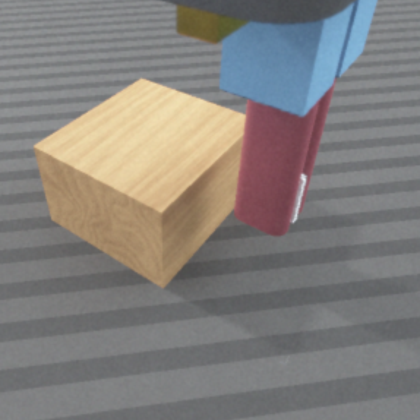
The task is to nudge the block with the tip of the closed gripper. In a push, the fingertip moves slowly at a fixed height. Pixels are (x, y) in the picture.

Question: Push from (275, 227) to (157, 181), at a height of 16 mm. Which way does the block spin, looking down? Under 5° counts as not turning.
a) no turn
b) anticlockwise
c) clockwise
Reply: a
